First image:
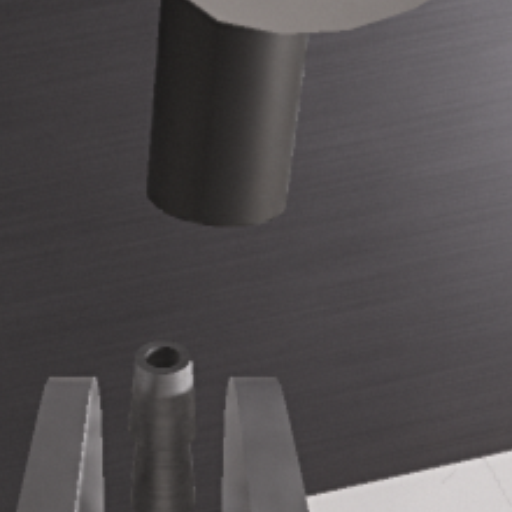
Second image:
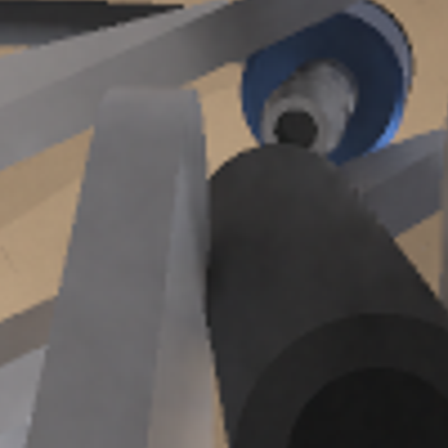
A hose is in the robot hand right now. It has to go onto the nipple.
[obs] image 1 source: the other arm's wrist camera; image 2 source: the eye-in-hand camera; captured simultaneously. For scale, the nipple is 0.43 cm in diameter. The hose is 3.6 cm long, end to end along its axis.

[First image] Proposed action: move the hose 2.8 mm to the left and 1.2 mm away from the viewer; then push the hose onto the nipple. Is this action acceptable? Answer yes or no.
No. Tilt the hose's rear end 4° to the left and 7° toward the viewer, pivoting on its leading end. Then make that move, and push it straight on.
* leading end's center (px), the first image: (215, 202)
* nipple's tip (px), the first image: (162, 357)
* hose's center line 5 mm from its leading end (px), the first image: (224, 111)
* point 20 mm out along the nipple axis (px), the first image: (162, 33)
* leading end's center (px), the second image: (277, 228)
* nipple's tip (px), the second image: (295, 131)
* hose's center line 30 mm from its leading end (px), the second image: (352, 401)
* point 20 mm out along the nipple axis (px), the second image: (260, 182)
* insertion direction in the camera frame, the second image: [0.08, 0.05, 1.00]
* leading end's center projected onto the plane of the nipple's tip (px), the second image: (295, 194)
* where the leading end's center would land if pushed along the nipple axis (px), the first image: (210, 370)

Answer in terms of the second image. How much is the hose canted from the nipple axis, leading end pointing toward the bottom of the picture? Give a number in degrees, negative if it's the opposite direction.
-1
